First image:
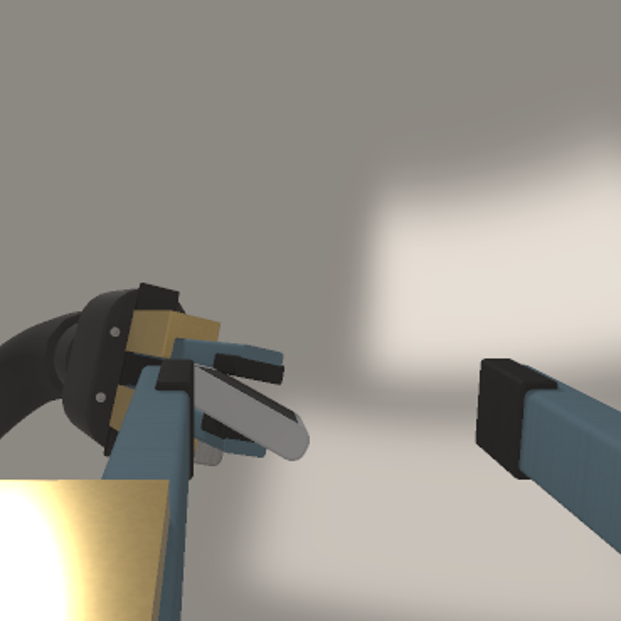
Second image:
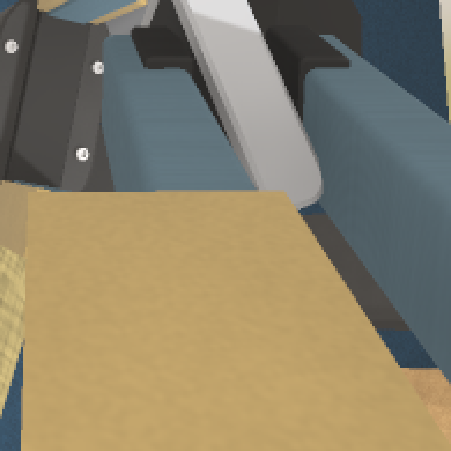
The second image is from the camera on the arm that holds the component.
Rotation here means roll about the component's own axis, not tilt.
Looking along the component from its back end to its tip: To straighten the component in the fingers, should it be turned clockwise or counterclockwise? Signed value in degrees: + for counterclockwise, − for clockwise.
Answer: -18
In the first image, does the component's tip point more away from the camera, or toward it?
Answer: Toward
